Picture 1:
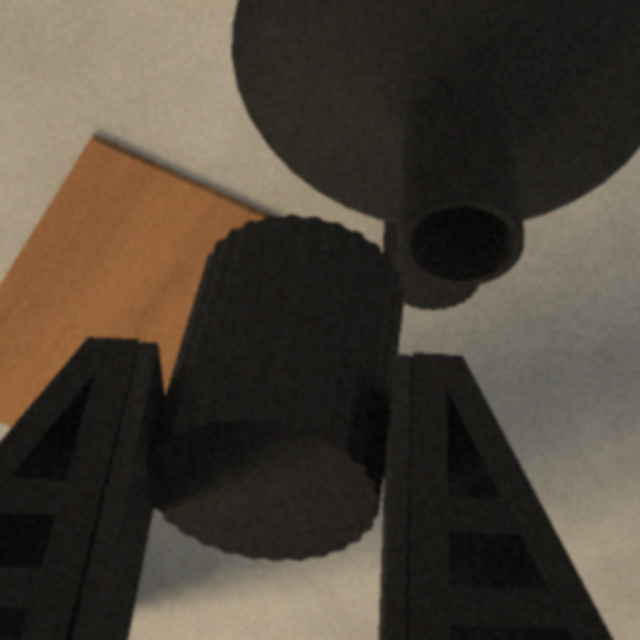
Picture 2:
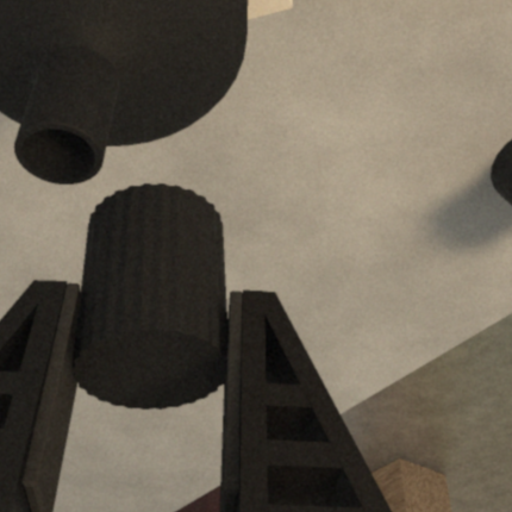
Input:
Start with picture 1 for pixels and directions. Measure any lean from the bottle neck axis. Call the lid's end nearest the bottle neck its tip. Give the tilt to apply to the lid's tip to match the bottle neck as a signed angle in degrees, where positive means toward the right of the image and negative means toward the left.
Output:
-4°
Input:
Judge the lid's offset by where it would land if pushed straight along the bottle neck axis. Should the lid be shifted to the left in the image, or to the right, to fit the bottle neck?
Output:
It should be shifted to the right.
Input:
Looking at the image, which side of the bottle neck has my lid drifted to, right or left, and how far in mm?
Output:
Left, 16.2 mm
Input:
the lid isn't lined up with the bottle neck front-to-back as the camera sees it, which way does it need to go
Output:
back, away from the camera
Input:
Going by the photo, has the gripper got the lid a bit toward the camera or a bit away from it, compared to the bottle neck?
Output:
A bit toward the camera, 3.9 mm.
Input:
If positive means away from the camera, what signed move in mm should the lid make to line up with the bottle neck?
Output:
+3.9 mm
